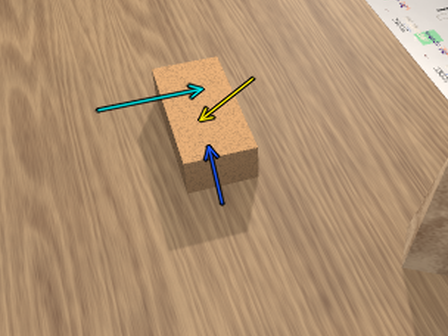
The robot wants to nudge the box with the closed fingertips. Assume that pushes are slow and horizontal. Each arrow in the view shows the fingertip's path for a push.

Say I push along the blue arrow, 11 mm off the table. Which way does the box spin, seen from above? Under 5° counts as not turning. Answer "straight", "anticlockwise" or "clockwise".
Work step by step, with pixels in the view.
The push goes from (222, 203) to (208, 146).
In the view, it goes mostly up.
The center of mass is at (203, 120).
The push's line passes through the center of mass.
Pushing up, through the center of mass, slides it with almost no turn.
Answer: straight
